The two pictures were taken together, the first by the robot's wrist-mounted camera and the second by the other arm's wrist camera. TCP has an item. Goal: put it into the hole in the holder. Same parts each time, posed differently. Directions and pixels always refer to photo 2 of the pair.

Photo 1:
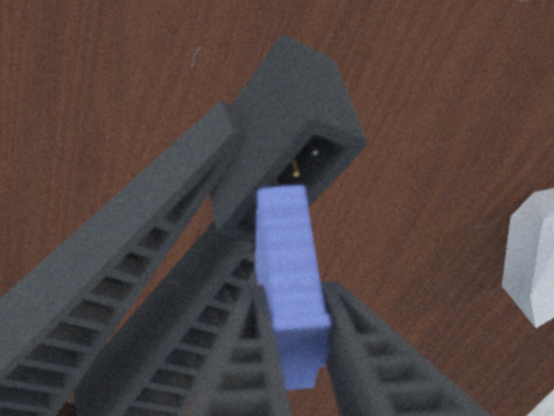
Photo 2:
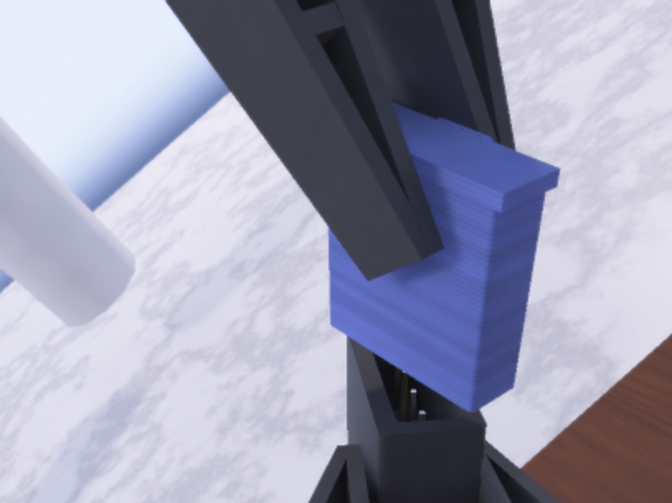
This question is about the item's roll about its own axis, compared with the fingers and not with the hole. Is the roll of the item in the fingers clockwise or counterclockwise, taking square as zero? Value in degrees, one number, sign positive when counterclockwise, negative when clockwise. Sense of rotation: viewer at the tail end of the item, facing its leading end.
0.2
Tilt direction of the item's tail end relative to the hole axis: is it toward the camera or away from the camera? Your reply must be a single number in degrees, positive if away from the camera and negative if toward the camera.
-8.3
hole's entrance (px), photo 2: (409, 371)
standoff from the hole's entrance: 0.54 cm

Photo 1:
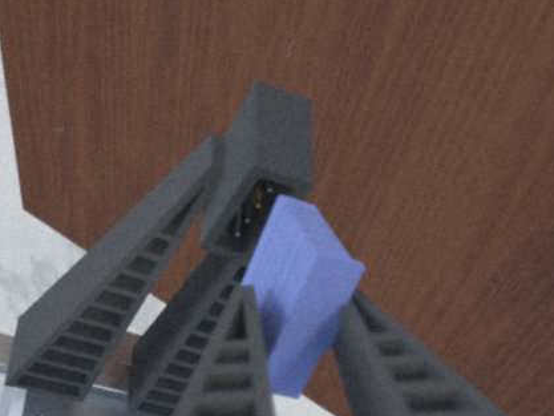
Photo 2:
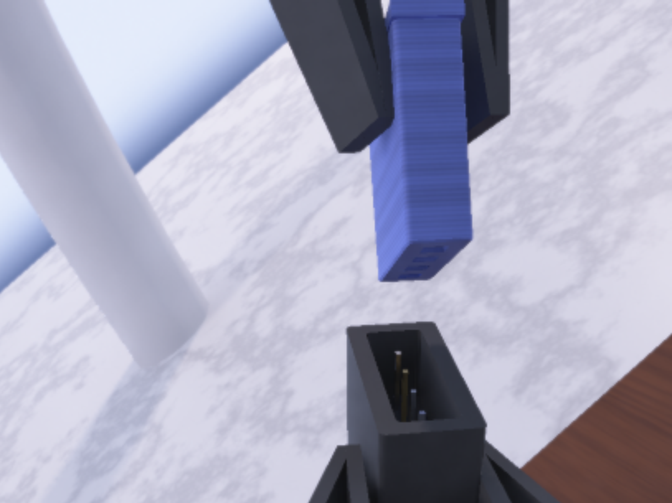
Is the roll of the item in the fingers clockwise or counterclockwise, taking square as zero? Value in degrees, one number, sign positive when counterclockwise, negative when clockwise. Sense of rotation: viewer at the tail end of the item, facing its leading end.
-22.8
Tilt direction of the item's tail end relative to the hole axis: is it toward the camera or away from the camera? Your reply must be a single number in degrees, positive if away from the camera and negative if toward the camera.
31.3
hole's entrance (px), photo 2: (409, 371)
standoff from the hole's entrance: 1.34 cm

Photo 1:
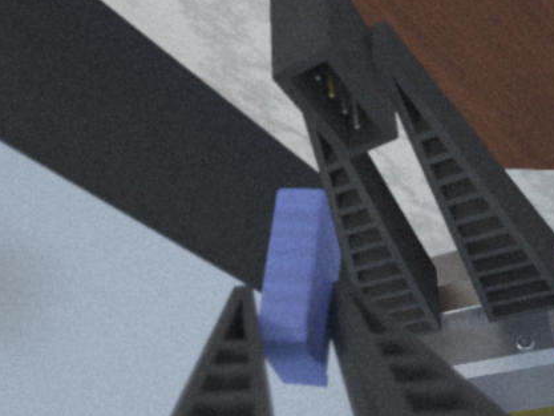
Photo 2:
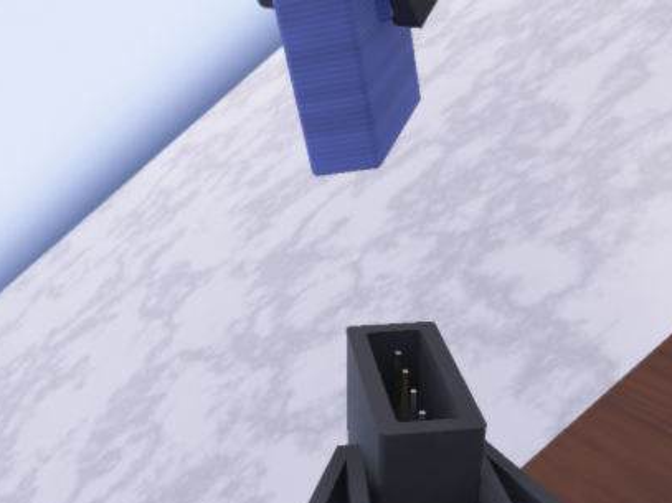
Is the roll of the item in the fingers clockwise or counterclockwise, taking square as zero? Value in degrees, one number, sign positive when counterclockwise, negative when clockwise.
14.7
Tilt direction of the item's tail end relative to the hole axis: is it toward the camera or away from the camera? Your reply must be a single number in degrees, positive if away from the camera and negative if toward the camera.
-2.4
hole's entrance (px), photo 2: (409, 371)
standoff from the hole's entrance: 3.06 cm

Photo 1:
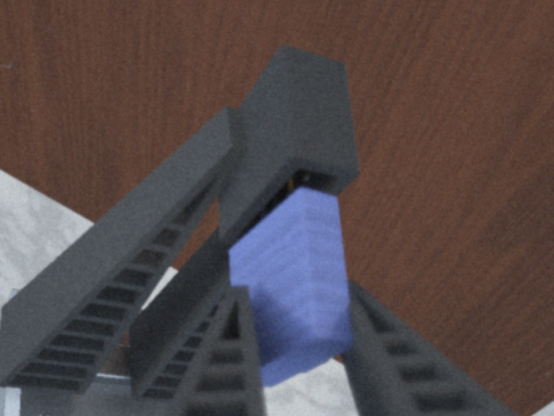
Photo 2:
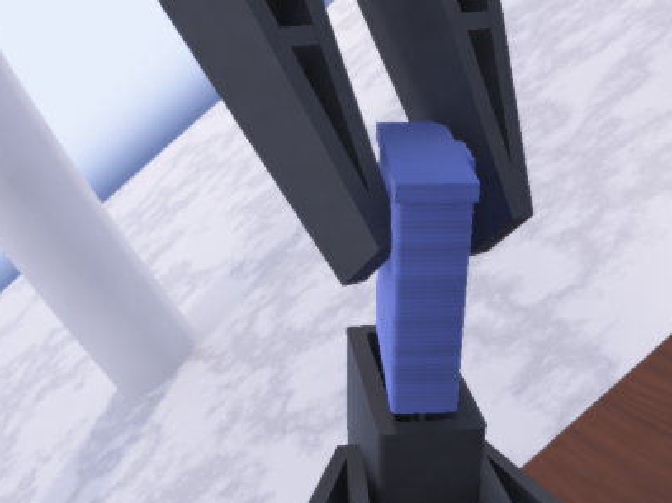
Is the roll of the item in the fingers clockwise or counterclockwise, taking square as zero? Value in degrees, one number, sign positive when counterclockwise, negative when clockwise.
-28.9
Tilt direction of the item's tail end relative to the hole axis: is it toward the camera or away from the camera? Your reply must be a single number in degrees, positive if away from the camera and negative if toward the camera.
0.0
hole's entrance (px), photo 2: (409, 371)
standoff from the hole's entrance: 0.22 cm
